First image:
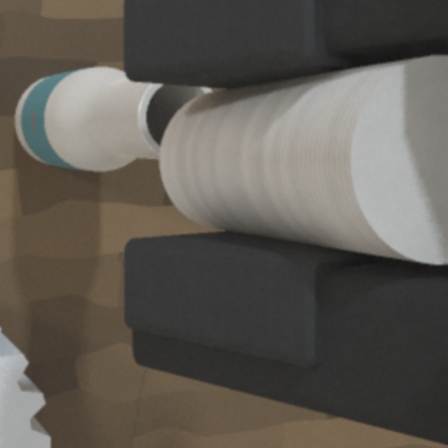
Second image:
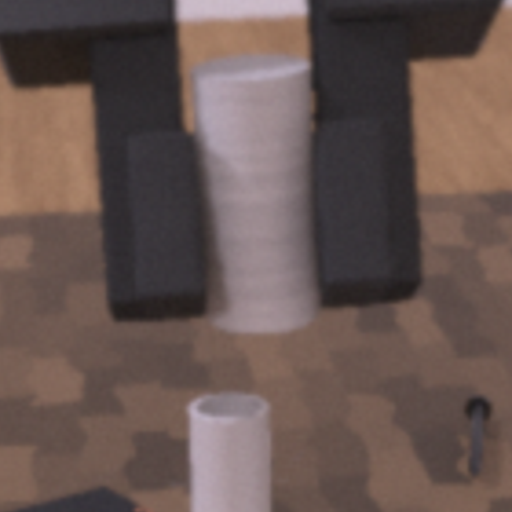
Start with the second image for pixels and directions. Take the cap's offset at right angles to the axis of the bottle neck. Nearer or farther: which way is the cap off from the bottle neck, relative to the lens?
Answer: Nearer

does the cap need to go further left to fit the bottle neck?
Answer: yes

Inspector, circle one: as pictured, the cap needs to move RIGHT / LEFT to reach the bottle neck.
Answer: Left

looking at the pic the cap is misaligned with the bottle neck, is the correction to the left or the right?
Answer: to the left

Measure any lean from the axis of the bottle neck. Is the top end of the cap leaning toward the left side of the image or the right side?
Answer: Left side

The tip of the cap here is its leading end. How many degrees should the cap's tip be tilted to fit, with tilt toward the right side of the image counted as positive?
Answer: -2°

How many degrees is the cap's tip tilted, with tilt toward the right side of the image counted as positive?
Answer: 2°
